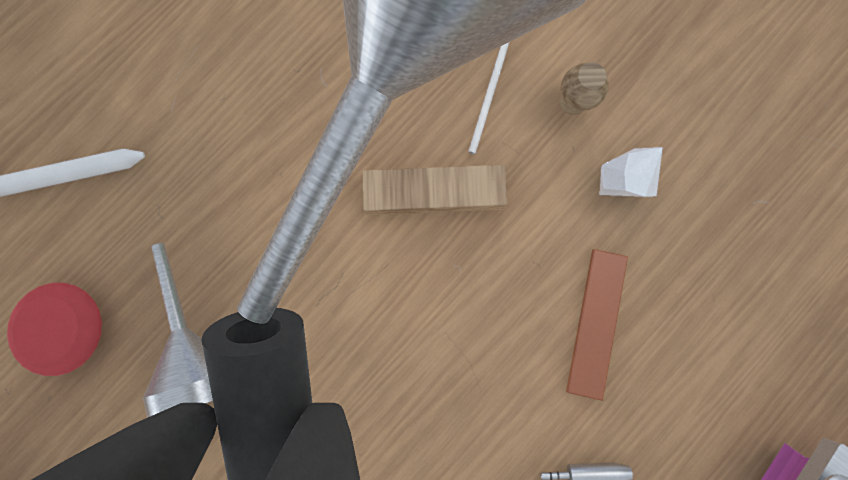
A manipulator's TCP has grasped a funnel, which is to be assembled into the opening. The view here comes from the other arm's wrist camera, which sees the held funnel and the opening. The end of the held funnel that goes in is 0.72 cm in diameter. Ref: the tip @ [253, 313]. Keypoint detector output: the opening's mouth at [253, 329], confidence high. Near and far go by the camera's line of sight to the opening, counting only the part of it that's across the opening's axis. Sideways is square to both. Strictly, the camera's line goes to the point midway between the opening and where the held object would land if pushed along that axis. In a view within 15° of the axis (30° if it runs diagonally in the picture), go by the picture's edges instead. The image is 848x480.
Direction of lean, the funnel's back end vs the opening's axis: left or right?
Right
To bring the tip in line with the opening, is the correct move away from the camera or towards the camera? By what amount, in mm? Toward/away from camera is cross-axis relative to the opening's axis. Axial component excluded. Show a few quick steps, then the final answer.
Tip at [253, 313], opening at [253, 329]
Gap along the axis ≈ 3.7 mm
Pushed straight in, it lands at [256, 332]
Its miss has a component of 3.5 px towards the camera
Scale that way ≈ 2.72 px/mm
Offset = 3.5 / 2.72 = 1.3 mm
Answer: Away, 1.3 mm
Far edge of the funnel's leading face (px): [253, 304]
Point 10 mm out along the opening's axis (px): [246, 276]
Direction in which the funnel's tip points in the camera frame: [-0.50, 0.84, 0.20]
